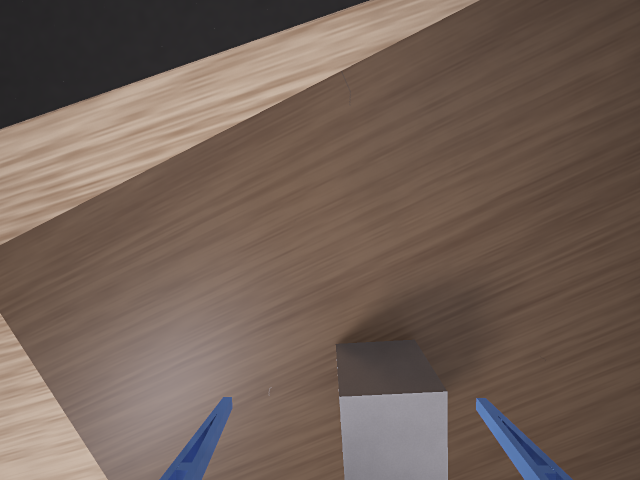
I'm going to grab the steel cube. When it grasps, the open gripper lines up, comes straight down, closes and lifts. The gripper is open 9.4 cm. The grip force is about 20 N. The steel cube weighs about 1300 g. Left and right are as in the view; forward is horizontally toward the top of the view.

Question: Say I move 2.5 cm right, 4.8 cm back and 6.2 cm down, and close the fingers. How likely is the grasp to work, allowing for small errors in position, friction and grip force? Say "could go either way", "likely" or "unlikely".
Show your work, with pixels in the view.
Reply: Open fingertips: (306, 404) and (459, 404)
Their height above the table: 2.6 cm
Way in: clear.
The fingers overlap it by 2.9 cm from their tips.
Width at the pads: 5.4 cm
Once gripped, the pads press on it head-on.
Weight: about 1300 g
Center of mass: (384, 405), 0.1 cm horizontally from the middle of where it's gripped
The pads can hold that.
Answer: likely
